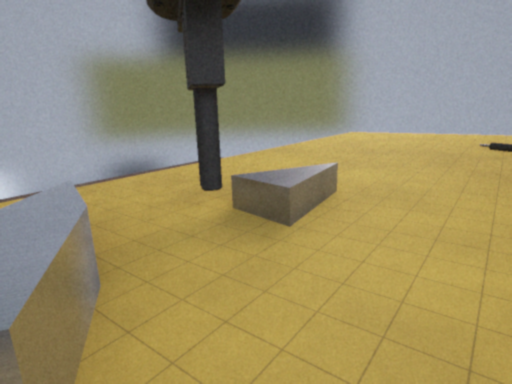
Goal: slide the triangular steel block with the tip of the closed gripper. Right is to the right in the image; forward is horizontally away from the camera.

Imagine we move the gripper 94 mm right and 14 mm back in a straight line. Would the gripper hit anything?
Yes.
